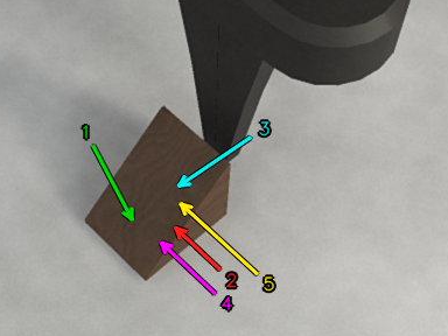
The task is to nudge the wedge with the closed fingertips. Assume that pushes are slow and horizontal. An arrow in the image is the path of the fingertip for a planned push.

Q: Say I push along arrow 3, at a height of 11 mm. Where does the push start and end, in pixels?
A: From (250, 137) to (179, 185)

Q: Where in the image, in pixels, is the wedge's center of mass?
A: (167, 192)

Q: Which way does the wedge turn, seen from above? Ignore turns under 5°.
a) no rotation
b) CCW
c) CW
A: a
